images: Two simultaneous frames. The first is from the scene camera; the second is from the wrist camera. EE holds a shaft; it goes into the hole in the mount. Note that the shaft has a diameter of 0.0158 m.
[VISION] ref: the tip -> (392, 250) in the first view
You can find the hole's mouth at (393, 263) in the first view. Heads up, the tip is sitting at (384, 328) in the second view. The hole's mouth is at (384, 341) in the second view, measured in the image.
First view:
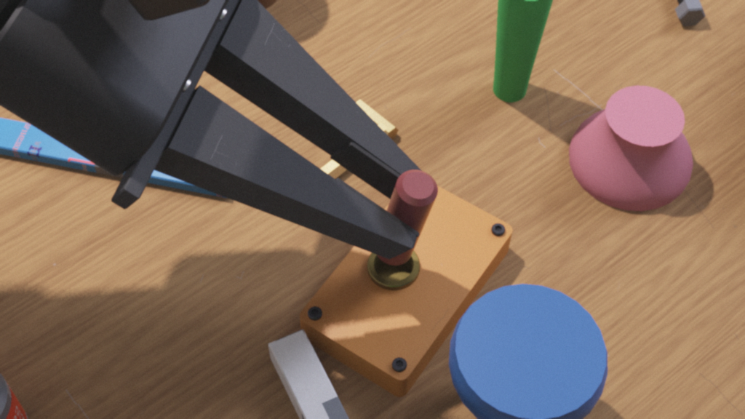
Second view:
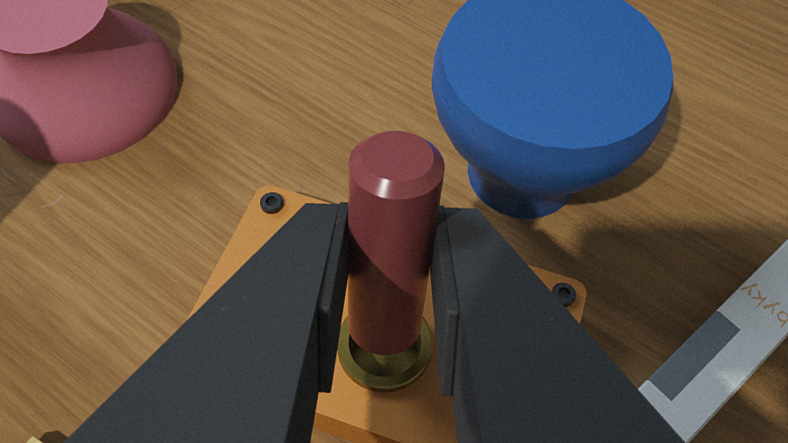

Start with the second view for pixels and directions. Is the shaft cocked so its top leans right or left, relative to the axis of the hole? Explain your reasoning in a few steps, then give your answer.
Tip at (384, 328)
50 mm back along its center line: (396, 163)
If it were straight, that would be at (385, 205)
The difference has a component of 10.6 px right
At about 6.26 px/mm, that's 10.6 / 6.26 = 1.7 mm
Its top leans asin(1.7 / 50) = 2° that way, so its tip points left
Answer: right
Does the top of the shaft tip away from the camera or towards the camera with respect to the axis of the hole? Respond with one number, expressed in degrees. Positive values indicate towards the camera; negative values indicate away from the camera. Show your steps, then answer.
If it were straight, the shaft would be seen about 22° from end-on
It's seen about 32° from end-on
Its top leans 32 - 22 = 10° away from the camera, so its tip points towards the camera
Answer: -10
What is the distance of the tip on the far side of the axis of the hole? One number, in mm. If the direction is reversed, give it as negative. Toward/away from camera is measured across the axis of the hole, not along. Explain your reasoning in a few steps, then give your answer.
The second view: tip at (384, 328), hole at (384, 341)
The first view: tip at (392, 250), hole at (393, 263)
Let g be the gap along the axis, d the offset away from the second view's camera, and s the offset to the right in the second view
s ≈ -0.2 mm
In the second view it looks 2.9 mm out along the axis: 0.36 g + 0.93 d = 2.9
In the first view it looks 5.5 mm out along the axis: 0.53 g - 0.18 d - 0.83 s = 5.5
Solving: g = 9.8 mm, d = -0.7 mm
Answer: -0.7
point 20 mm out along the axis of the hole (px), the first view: (394, 237)
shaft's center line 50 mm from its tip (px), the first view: (417, 187)
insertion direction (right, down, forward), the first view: [-0.01, 0.57, 0.82]
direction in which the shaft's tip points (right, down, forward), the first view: [-0.16, 0.49, 0.85]
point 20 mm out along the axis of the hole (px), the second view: (385, 305)
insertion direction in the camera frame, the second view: [-0.03, 0.51, 0.86]
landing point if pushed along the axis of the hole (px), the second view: (383, 344)
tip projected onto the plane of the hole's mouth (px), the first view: (392, 263)
